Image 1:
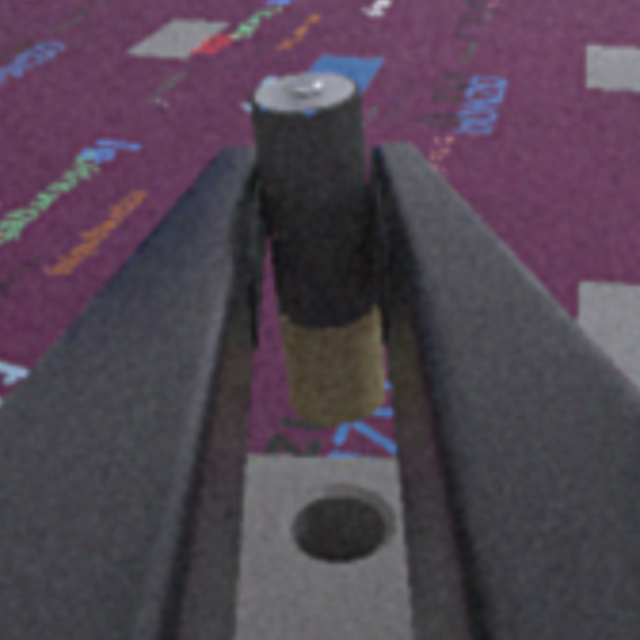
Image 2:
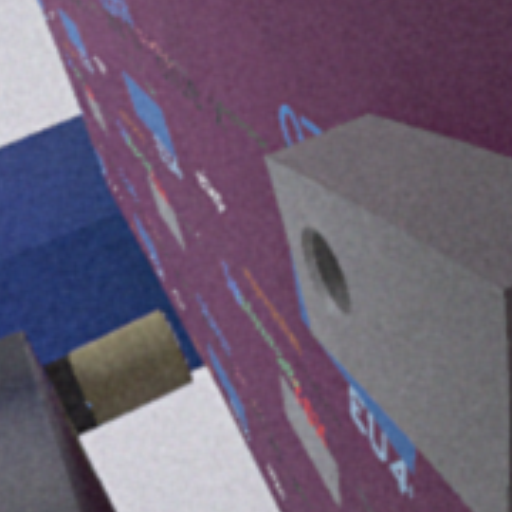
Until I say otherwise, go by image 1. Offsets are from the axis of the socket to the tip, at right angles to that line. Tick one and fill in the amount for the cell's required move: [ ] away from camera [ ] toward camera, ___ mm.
Away from camera, 2.1 mm

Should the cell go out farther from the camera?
Yes

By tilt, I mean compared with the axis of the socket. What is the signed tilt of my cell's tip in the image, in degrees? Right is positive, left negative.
5°

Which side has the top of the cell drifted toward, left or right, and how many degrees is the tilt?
Left, 5°

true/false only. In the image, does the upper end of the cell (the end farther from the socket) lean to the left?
true
